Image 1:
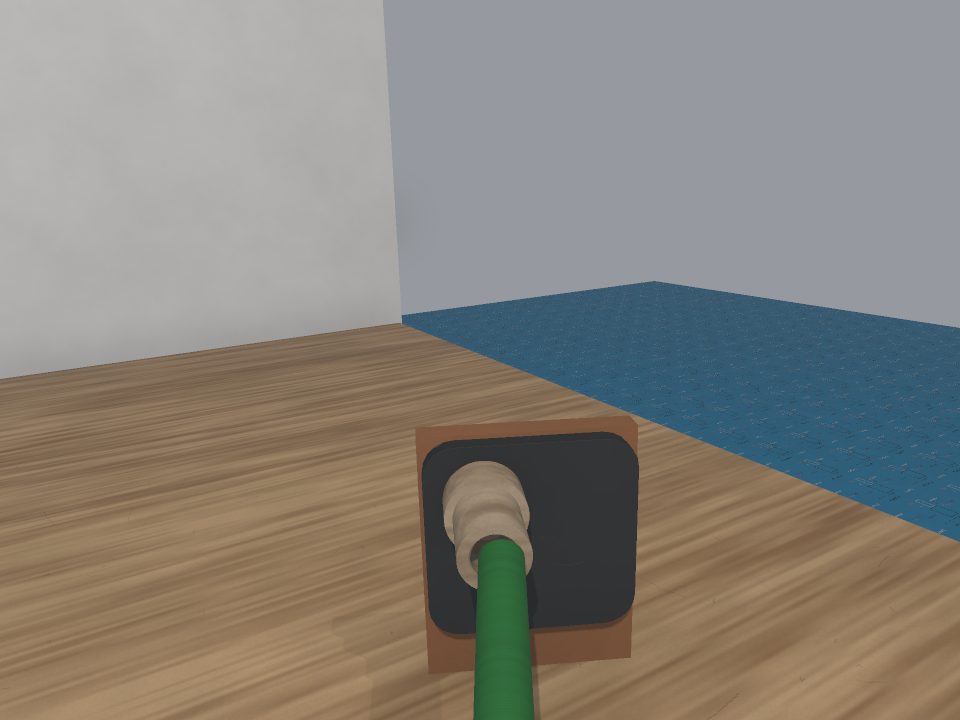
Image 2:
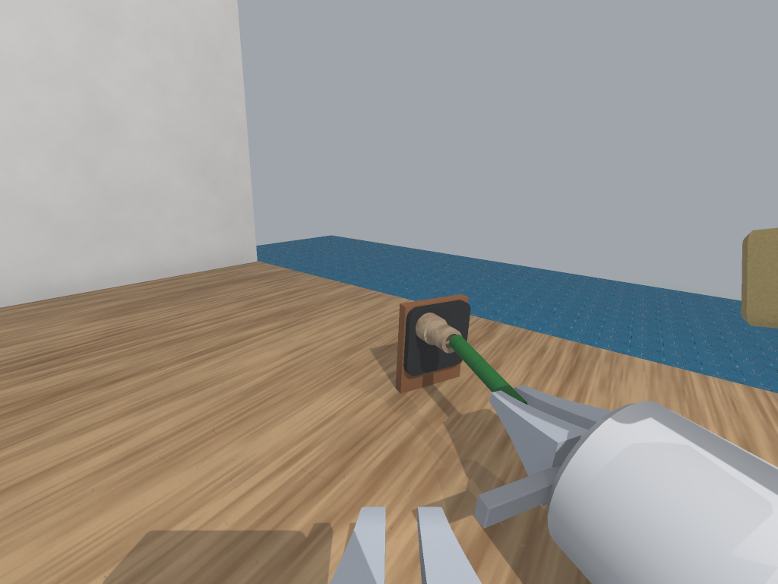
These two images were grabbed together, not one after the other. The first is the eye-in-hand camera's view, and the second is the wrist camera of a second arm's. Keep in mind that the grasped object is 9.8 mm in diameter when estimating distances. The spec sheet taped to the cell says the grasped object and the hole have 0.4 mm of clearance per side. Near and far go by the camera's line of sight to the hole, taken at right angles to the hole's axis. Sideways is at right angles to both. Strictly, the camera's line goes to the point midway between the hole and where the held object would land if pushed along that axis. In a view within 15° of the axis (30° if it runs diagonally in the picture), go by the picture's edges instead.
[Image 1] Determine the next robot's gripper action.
Tilt the grasped object's back end 7° right and 8° closer to the camera, pivoting on its leading end. Shift the grasped object 1.4 mm left and 0.9 mm farther from the camera. Then push it straight in.
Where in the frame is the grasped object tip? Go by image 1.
[501, 558]
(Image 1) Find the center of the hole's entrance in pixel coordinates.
[494, 558]
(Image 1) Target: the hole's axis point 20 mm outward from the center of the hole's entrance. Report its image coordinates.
[506, 615]
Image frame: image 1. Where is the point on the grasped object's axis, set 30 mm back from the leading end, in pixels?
[503, 677]
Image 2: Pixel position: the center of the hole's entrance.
[452, 341]
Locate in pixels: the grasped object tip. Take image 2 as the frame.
[455, 341]
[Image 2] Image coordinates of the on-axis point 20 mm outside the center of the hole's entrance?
[472, 354]
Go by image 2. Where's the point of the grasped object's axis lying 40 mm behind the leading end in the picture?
[493, 381]
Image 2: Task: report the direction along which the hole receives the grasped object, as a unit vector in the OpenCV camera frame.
[-0.48, -0.28, 0.83]
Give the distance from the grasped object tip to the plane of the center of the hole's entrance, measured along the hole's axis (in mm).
2.0 mm
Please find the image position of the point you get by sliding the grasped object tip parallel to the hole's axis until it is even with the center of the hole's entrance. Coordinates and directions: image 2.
[453, 339]
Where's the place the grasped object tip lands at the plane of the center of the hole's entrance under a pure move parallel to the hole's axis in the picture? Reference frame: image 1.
[500, 553]
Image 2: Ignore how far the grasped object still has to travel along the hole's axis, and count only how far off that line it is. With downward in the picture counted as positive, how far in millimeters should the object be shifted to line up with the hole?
+1.6 mm
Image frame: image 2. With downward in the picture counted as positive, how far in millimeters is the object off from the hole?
-1.6 mm
